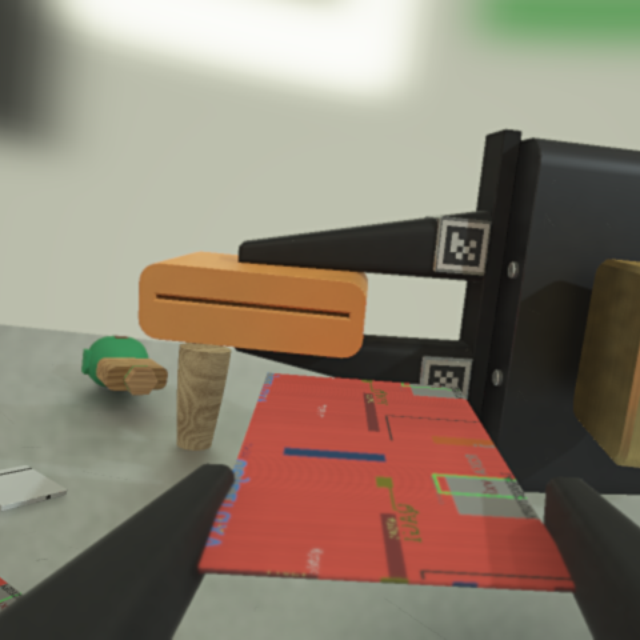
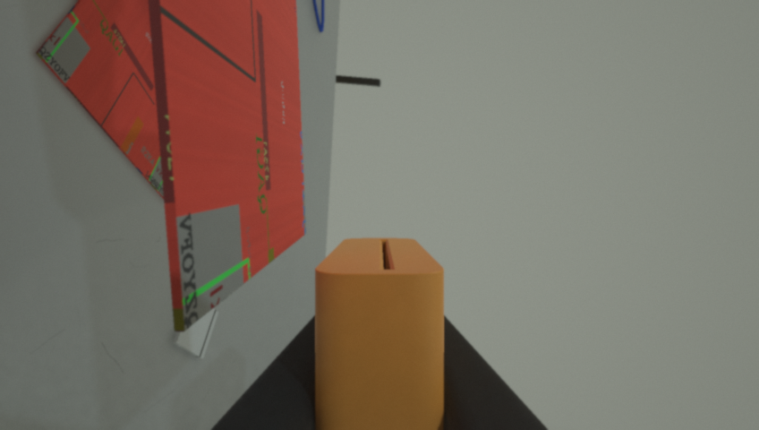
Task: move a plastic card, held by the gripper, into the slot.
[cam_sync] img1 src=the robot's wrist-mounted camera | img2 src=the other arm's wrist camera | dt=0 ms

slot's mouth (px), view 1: (252, 306)
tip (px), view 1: (363, 381)
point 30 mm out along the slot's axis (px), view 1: (225, 328)
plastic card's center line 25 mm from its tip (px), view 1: (369, 415)
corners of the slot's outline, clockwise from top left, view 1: (159, 295), (345, 313), (345, 317), (159, 299)
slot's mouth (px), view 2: (385, 249)
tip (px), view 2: (270, 261)
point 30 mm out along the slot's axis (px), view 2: (385, 121)
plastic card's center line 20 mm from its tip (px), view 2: (262, 126)
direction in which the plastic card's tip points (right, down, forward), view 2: [0.02, 0.99, 0.10]
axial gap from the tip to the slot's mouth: 2.1 mm
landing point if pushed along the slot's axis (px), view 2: (270, 275)
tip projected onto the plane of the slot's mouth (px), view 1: (364, 379)
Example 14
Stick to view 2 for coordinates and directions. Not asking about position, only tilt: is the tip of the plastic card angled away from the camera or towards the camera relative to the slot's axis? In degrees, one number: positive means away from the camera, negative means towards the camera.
4
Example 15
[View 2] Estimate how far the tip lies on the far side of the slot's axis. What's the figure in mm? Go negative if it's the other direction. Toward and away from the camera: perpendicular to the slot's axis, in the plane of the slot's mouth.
-31.2
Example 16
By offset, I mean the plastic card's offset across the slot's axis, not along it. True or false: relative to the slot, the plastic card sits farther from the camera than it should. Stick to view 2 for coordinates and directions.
False
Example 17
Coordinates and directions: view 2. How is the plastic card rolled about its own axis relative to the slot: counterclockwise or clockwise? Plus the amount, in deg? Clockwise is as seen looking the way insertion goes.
0°
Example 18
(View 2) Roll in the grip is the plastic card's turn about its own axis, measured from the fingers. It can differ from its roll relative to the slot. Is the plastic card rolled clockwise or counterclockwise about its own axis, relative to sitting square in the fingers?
clockwise
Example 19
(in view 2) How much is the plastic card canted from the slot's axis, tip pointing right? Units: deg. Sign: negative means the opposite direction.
2
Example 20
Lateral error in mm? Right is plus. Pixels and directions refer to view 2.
-21.0 mm
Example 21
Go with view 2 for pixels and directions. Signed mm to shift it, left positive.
-21.0 mm
